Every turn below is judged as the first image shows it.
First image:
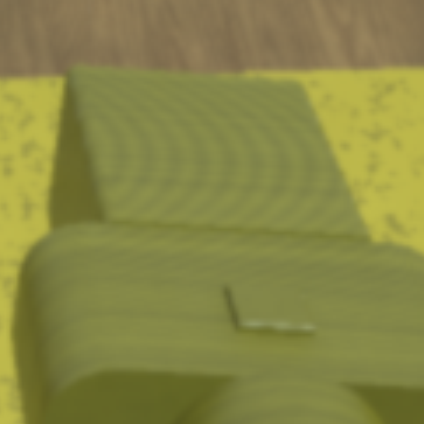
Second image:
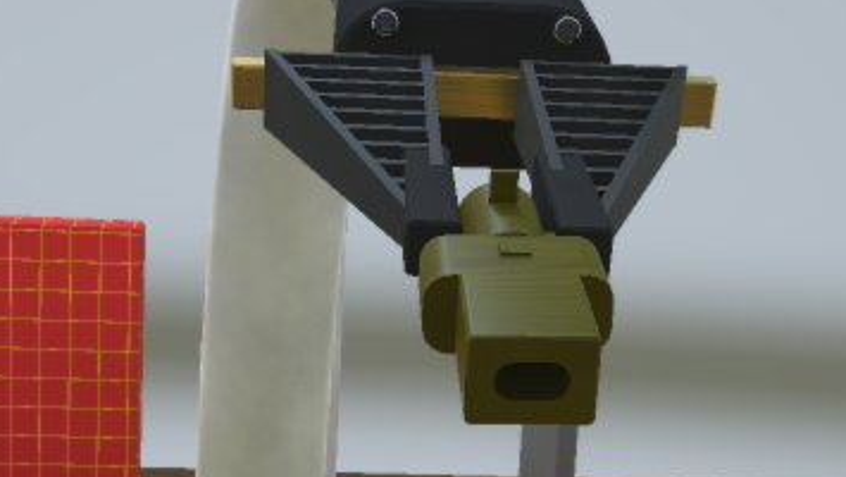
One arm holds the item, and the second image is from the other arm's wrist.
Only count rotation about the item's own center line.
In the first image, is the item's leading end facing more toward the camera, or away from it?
away
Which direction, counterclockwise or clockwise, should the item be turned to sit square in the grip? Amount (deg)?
counterclockwise, 2 degrees
